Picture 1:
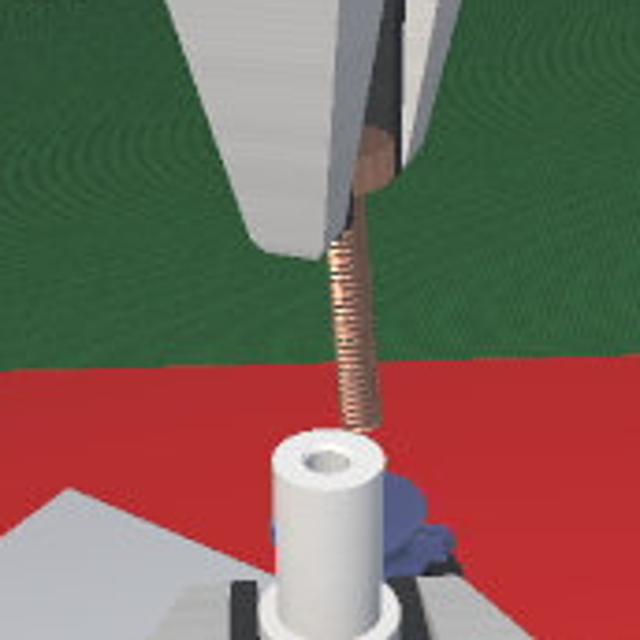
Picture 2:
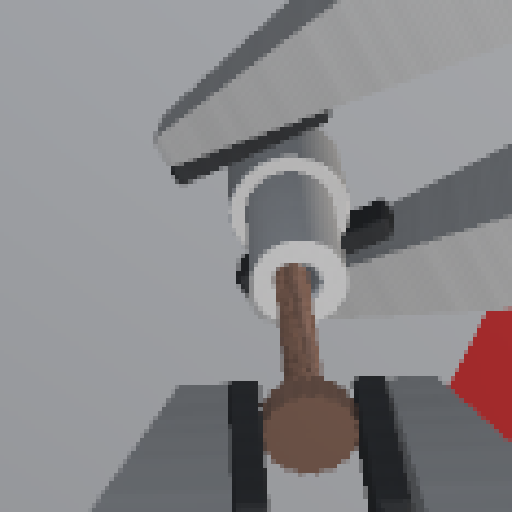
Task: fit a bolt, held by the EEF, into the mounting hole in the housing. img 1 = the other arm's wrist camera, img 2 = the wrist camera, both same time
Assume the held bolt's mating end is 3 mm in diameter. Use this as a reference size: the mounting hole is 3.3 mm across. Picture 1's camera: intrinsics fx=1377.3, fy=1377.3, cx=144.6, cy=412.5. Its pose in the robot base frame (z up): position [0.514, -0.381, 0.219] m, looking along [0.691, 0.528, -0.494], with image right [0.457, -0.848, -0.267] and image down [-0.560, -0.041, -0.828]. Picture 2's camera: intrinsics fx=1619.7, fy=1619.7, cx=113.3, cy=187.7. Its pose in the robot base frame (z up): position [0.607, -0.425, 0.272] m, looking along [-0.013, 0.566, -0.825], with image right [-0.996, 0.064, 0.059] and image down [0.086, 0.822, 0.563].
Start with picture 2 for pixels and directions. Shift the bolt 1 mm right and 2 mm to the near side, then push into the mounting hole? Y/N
No. That move goes the wrong way. Swing the bolt's back end 5° to the near side, pivoting on its tip. Move the bolt 1 mm right and 2 mm to the far side. Then guide it straight in.
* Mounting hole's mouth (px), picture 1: [328, 458]
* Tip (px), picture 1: [361, 424]
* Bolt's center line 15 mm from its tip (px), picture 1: [345, 235]
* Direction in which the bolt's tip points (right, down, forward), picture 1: [0.15, 0.86, 0.48]
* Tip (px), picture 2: [291, 276]
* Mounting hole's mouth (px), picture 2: [299, 283]
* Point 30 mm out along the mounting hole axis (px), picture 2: [327, 486]
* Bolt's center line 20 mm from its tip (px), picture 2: [308, 423]
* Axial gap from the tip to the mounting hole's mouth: 3 mm
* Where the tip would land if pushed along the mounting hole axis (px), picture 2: [289, 260]
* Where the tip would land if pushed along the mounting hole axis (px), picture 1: [360, 459]
